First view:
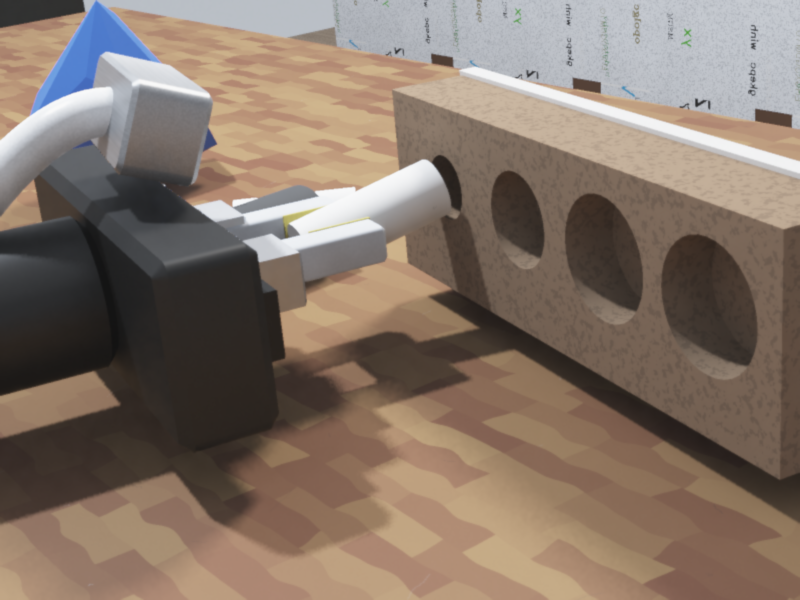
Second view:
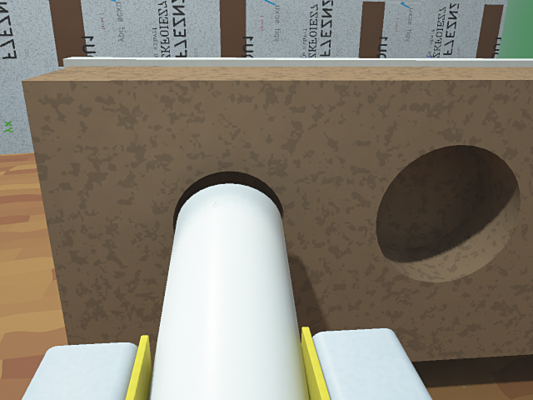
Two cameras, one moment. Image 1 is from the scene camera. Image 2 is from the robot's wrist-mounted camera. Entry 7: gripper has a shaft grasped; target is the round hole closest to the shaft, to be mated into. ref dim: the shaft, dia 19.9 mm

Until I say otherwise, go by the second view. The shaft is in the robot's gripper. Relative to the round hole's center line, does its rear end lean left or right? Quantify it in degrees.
Left, 2°
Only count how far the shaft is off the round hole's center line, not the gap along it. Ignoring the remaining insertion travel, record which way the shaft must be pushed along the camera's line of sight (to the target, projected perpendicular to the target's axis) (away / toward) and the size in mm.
Away, 0.9 mm
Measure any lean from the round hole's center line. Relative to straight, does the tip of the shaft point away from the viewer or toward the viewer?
toward
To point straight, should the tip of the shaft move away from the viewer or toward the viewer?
away
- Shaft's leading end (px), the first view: (435, 187)
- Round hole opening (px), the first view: (445, 187)
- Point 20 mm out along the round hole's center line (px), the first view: (392, 200)
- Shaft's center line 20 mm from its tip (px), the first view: (383, 212)
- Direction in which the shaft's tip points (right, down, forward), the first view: [0.86, -0.44, 0.28]
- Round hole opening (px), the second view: (229, 224)
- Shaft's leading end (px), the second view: (229, 228)
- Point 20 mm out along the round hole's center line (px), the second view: (232, 276)
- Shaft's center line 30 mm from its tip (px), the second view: (229, 364)
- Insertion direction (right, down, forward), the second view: [-0.10, -0.36, 0.93]
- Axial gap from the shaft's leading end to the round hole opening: 3.9 mm
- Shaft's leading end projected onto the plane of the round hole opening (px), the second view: (229, 220)
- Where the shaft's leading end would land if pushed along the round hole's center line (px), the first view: (445, 184)
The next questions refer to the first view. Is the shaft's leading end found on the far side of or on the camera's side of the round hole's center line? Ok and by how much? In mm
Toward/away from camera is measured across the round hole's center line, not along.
Camera's side, 0.3 mm
